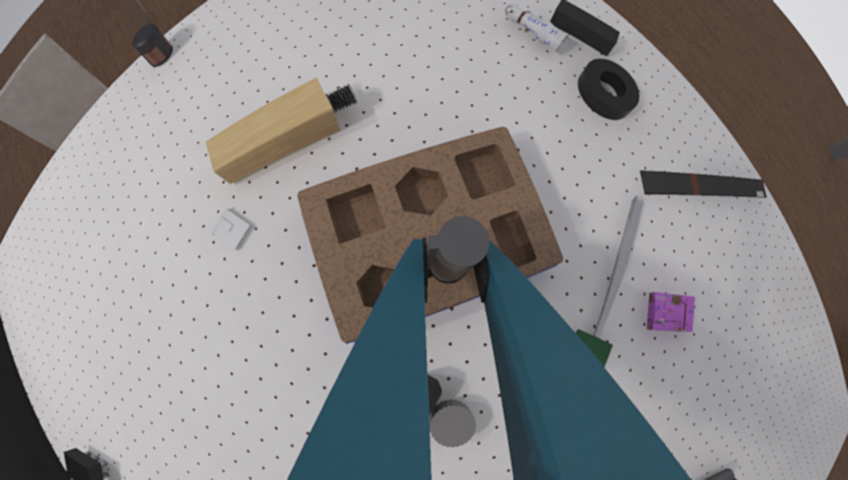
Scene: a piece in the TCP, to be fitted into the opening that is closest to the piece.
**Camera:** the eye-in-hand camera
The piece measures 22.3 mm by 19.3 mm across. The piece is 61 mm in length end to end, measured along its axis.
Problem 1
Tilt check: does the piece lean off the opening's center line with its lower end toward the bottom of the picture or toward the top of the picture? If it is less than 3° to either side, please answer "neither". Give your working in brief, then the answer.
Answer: Lower end at (447, 263)
50 mm back along its center line: (459, 246)
If it were straight, that would be at (461, 248)
The difference has a component of 2.5 px toward the top of the picture
At about 2.47 px/mm, that's 2.5 / 2.47 = 1.0 mm
Its top leans asin(1.0 / 50) = 1° that way, so its lower end points toward the bottom of the picture
=> neither

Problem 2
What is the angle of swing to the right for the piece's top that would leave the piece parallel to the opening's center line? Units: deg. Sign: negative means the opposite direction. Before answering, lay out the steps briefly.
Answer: Lower end at (447, 263)
50 mm back along its center line: (459, 246)
If it were straight, that would be at (461, 248)
The difference has a component of 1.2 px to the left
At about 2.48 px/mm, that's 1.2 / 2.48 = 0.5 mm
Its top leans asin(0.5 / 50) = 1° that way, so its lower end points to the right
=> +1

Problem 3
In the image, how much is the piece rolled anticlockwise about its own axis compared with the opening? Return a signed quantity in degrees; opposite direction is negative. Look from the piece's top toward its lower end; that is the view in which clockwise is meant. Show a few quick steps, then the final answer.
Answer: Across its lower end, its midline runs from (427, 264) to (468, 263)
Matched to the opening, that would run from (428, 270) to (467, 257)
So it's rolled about 18° clockwise
=> -18
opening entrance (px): (448, 263)
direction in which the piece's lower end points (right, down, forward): [-0.03, 0.20, 0.98]

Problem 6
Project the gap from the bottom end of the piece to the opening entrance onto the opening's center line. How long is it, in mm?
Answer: Can't tell exactly when looking along the axis: about 0 to 10 mm. A side view would help.
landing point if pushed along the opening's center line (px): (447, 264)
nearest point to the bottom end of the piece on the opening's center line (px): (448, 263)
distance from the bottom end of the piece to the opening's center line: 0.6 mm
